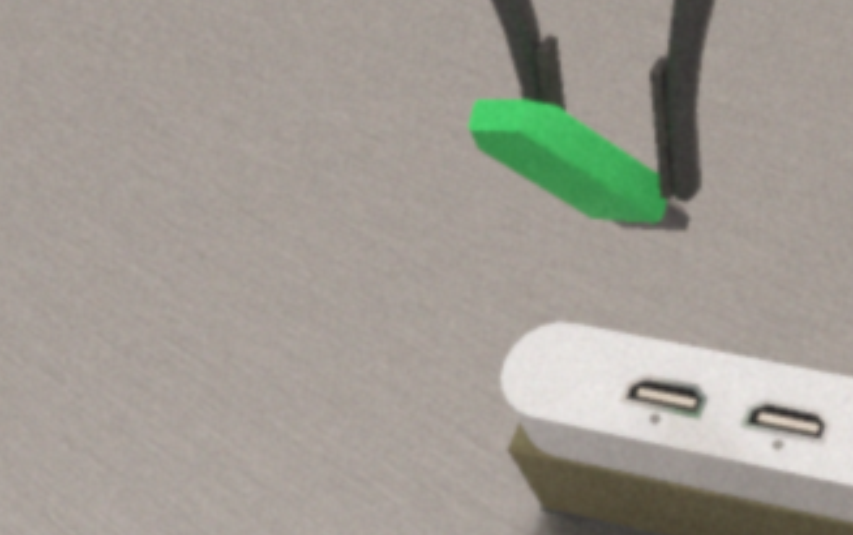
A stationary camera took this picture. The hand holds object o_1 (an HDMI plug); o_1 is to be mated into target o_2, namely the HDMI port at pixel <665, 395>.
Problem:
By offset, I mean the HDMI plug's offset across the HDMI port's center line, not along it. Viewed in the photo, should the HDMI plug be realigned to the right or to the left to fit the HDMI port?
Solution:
Left
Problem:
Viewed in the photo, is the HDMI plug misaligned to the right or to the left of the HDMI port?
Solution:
Right
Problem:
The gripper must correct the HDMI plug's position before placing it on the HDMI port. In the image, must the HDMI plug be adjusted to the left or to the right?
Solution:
To the left
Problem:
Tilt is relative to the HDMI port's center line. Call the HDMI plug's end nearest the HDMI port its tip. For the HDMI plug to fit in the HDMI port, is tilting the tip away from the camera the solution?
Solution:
No
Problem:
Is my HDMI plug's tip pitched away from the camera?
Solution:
Yes.
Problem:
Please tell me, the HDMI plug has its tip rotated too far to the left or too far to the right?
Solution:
Too far to the right.
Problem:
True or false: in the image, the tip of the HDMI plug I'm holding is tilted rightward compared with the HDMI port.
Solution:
True
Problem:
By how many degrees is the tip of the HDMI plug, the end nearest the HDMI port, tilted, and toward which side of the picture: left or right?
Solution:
21° to the right
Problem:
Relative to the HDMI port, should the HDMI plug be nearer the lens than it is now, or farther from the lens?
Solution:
Nearer
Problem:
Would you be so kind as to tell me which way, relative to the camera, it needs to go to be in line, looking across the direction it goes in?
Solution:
Toward the camera
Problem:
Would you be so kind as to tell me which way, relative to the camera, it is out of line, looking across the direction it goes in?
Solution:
Away from the camera
